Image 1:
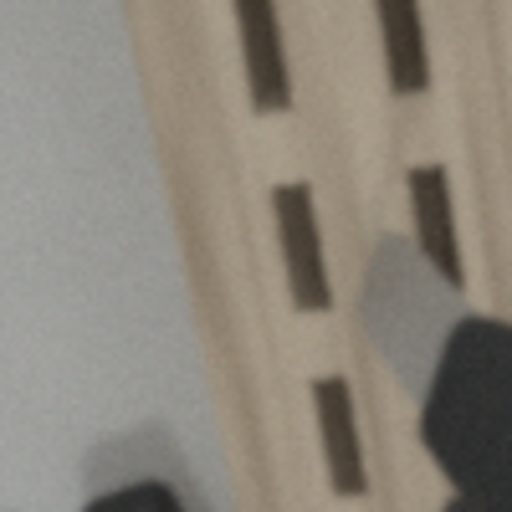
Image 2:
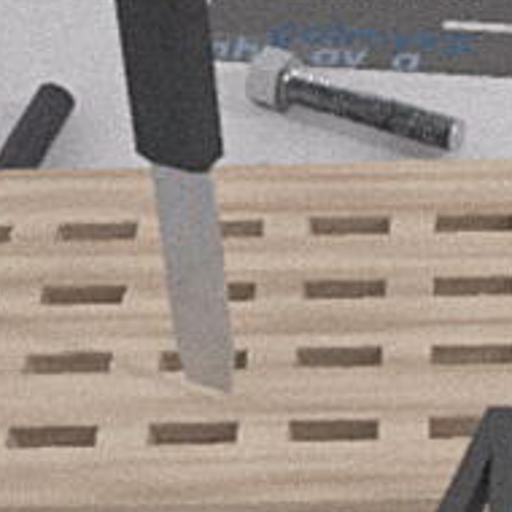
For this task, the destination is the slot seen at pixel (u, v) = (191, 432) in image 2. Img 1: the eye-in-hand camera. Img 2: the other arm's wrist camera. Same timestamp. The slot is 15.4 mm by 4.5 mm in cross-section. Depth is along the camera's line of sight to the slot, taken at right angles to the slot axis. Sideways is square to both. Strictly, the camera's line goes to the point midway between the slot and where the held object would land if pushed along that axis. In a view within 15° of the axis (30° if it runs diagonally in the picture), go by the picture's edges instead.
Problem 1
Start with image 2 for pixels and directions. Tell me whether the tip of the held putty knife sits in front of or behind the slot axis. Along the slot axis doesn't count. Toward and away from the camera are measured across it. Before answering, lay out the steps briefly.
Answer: Image 2: tip at [209, 387], slot at [191, 432]
Image 1: tip at [369, 267], slot at [301, 248]
Let g be the gap along the axis, d the offset away from image 2's camera, and s the offset to the right in image 2
s ≈ 5.1 mm
In image 2 it looks 6.5 mm out along the axis: 0.61 g + 0.79 d - 0.01 s = 6.5
In image 1 it looks -2.1 mm out along the axis: 0.34 g - 0.8 d + 0.49 s = -2.1
Solving: g = 2.1 mm, d = 6.7 mm
So: behind
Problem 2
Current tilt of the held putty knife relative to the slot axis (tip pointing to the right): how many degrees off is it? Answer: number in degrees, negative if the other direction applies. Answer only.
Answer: -8
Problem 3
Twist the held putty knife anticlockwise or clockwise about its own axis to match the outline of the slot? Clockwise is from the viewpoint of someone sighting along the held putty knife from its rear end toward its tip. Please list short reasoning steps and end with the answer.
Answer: Across its tip, its midline runs from [188, 380] to [231, 394]
Matched to the slot, that would run from [182, 387] to [236, 386]
So it's rolled about 29° clockwise
So: anticlockwise
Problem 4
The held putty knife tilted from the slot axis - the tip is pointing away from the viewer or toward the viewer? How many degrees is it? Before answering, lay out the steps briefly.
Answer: Tip at [209, 387]
50 mm back along its center line: [174, 113]
If it were straight, that would be at [148, 179]
The difference has a component of 72.6 px away from the viewer
At about 4.55 px/mm, that's 72.6 / 4.55 = 16.0 mm
Its rear end leans asin(16.0 / 50) = 19° that way, so its tip points toward the viewer
So: toward, 19°
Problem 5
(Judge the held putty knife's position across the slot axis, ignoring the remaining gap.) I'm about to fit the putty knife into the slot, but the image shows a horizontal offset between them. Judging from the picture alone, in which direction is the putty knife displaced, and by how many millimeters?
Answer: Right, 5.1 mm.
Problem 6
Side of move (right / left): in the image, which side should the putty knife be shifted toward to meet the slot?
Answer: Left
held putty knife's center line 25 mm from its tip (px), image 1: [423, 330]
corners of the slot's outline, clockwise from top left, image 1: [269, 187], [307, 182], [332, 309], [295, 313]
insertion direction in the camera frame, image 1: [0.04, -0.38, 0.92]
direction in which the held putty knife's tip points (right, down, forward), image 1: [-0.31, -0.34, 0.89]
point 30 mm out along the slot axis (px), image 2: [155, 318]
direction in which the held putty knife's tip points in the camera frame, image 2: [0.00, 0.86, 0.52]
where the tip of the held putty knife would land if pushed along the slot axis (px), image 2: [211, 394]
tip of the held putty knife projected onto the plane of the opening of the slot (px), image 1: [372, 261]
